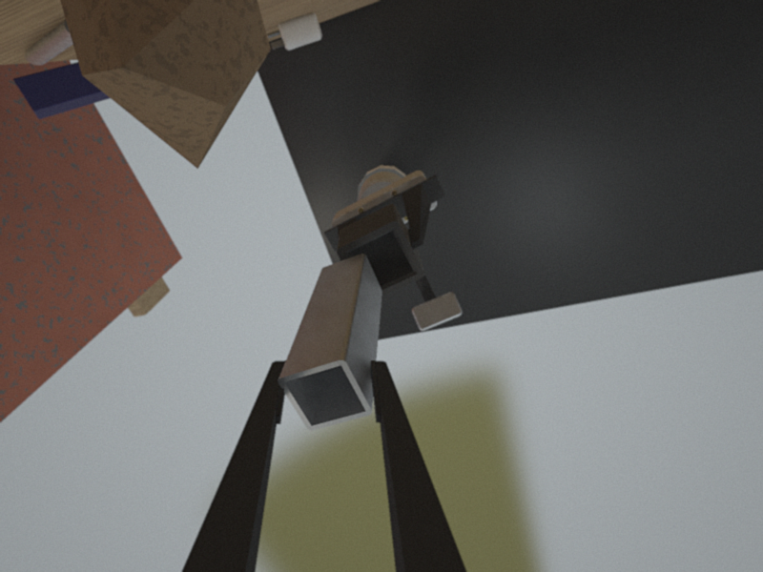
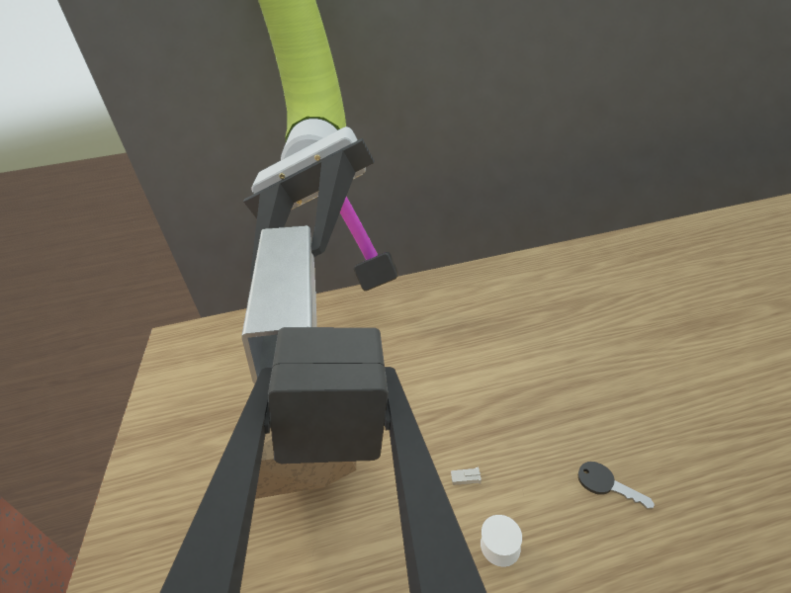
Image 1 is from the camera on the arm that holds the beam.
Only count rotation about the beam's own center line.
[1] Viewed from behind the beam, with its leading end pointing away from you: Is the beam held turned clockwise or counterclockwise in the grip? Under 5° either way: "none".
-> counterclockwise
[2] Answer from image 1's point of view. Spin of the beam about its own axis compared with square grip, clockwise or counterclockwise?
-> counterclockwise
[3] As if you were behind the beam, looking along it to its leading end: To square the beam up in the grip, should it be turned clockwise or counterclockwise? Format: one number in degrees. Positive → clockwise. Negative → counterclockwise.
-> 26
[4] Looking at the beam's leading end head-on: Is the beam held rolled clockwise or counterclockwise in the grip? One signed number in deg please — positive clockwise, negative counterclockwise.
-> 26
